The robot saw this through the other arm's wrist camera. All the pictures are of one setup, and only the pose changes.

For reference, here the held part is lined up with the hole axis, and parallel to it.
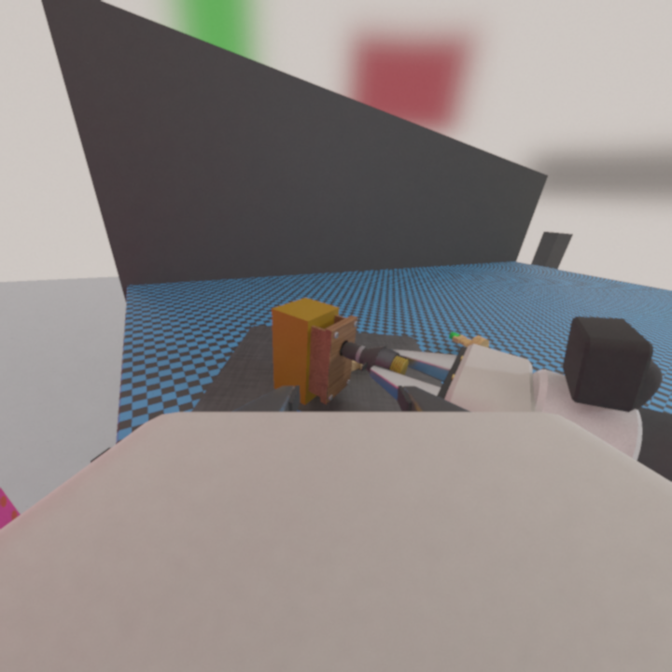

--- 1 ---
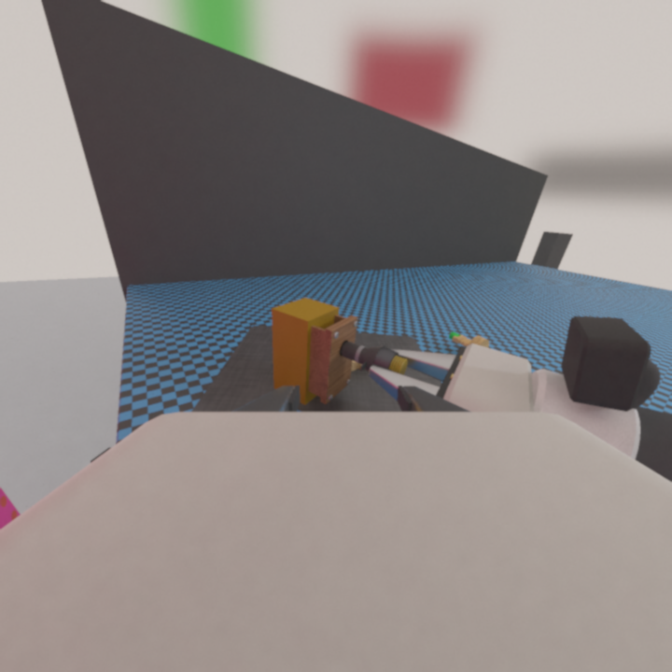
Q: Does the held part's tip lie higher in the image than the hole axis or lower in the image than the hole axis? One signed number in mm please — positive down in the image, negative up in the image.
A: 0.0

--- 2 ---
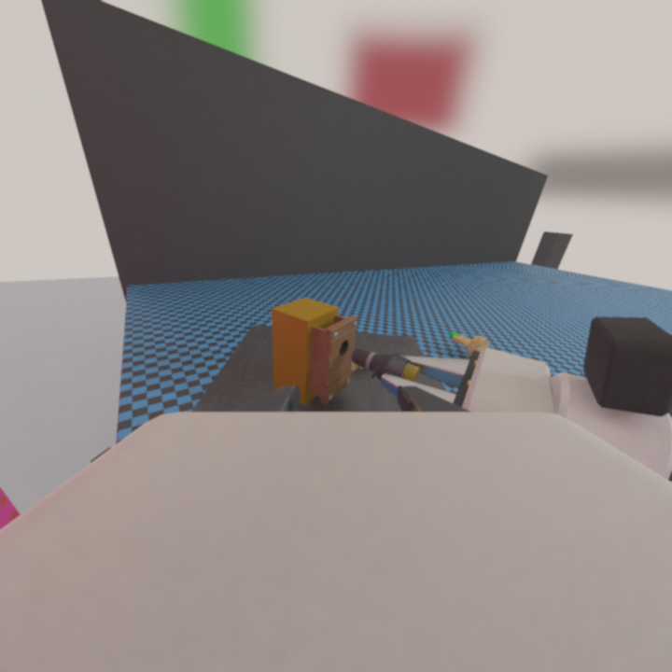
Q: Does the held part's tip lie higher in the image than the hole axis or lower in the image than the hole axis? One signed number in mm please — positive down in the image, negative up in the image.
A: 2.2

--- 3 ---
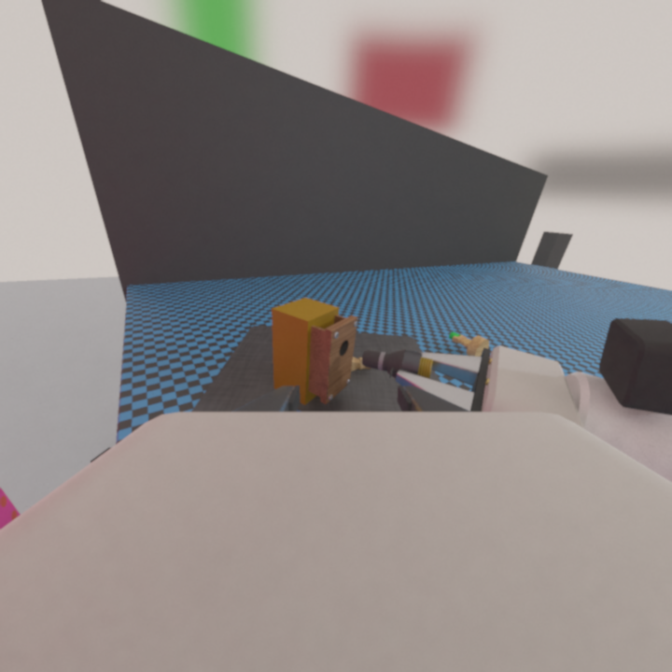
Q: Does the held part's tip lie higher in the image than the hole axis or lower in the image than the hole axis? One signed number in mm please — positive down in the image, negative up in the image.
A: 1.5

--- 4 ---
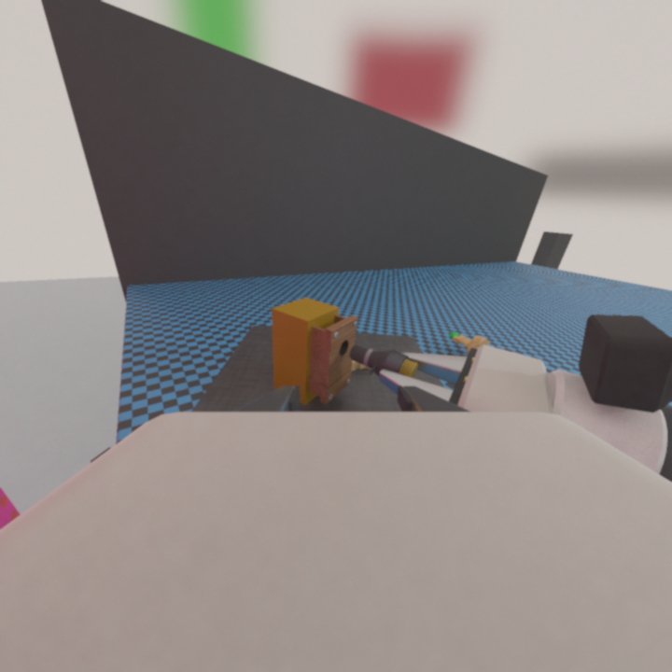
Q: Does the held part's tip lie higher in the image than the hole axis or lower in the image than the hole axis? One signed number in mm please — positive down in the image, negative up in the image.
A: 0.0

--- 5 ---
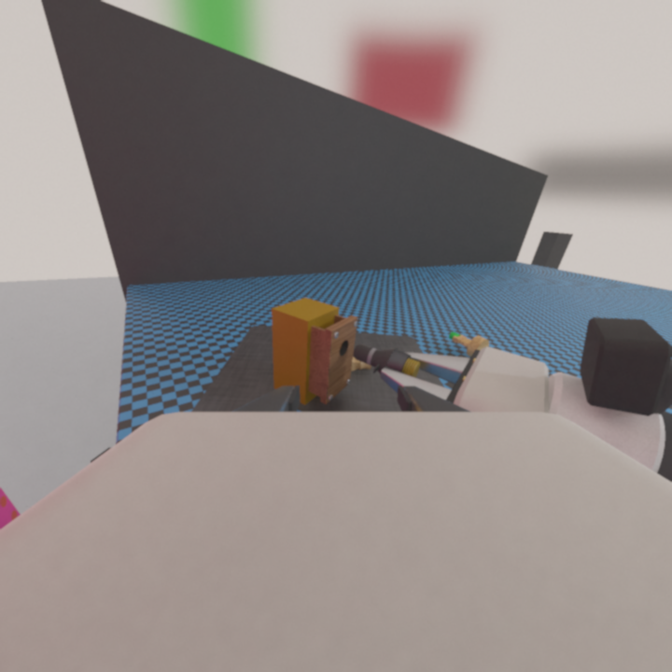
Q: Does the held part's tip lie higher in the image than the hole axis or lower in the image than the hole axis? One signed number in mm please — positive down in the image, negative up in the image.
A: -1.8
